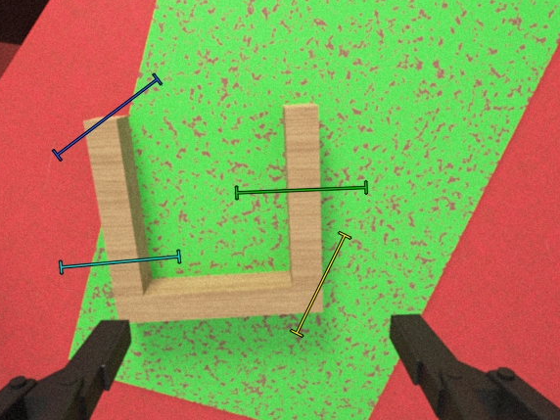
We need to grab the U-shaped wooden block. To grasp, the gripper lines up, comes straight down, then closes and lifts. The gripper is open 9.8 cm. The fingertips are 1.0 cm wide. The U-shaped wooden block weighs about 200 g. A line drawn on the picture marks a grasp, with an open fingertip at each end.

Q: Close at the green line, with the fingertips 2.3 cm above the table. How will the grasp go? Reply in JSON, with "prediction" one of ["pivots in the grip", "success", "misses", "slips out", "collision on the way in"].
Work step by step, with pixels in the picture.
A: Open fingertips: [236, 192] and [366, 187]
Way in: clear.
The fingers overlap it by 1.0 cm from their tips.
Width at the pads: 2.2 cm
Once gripped, the pads press on it head-on.
Weight: about 200 g
Center of mass: [215, 238], 8.3 cm horizontally from the middle of where it's gripped
The pads can hold that.
Answer: {"prediction": "success"}
